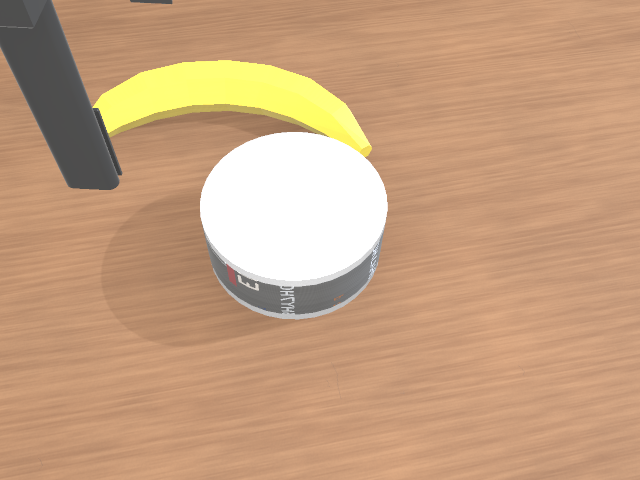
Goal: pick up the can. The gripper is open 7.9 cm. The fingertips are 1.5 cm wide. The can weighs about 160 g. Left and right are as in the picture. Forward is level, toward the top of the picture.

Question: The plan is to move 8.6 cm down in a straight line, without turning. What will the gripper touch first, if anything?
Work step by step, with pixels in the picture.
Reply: Path of the gripper's tip: (127, 78) to (172, 230)
Height above the table: 12.2 cm to 3.6 cm
Nothing is in the way.
Answer: Nothing
